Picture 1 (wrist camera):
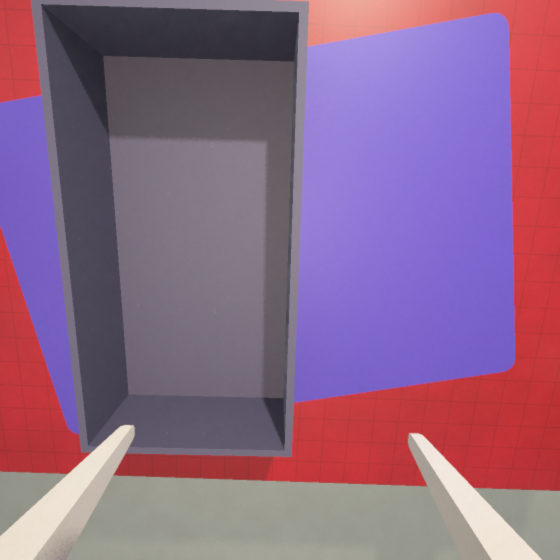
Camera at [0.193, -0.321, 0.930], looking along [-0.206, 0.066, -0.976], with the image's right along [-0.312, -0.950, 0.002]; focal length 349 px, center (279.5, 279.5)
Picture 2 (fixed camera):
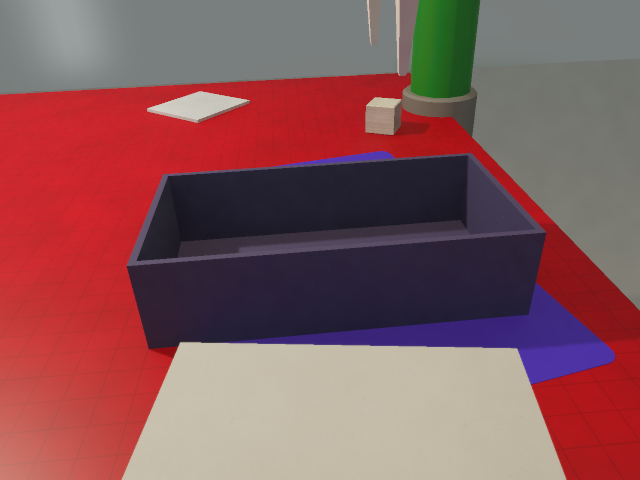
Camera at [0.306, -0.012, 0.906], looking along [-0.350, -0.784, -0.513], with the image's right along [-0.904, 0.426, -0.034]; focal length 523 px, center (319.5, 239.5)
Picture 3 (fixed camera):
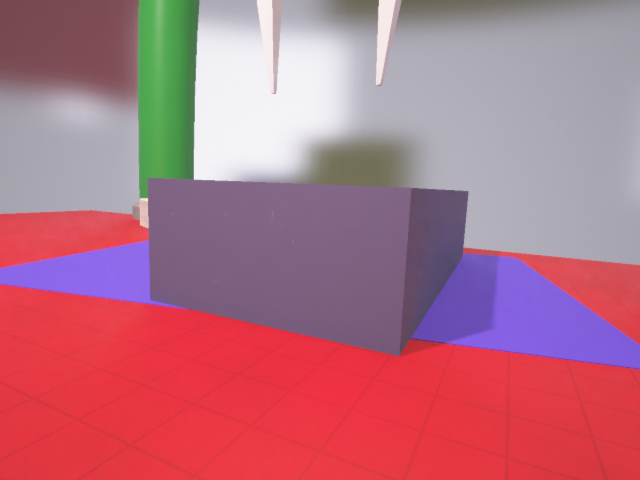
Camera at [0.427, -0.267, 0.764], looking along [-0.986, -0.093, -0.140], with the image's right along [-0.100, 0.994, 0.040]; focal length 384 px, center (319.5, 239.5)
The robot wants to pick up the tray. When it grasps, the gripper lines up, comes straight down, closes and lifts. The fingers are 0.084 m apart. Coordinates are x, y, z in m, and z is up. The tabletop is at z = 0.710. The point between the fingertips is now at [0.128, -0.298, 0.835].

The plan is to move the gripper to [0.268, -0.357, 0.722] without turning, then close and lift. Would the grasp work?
No.

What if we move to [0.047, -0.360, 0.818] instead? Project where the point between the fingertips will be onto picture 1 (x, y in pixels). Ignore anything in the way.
[489, 534]

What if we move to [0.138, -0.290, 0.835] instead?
[239, 414]

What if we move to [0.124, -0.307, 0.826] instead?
[303, 417]

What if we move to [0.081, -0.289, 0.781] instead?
[287, 447]

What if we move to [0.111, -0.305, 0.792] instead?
[302, 396]

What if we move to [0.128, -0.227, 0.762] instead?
[147, 380]

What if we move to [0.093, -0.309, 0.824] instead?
[333, 486]

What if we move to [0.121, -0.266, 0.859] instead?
[158, 556]
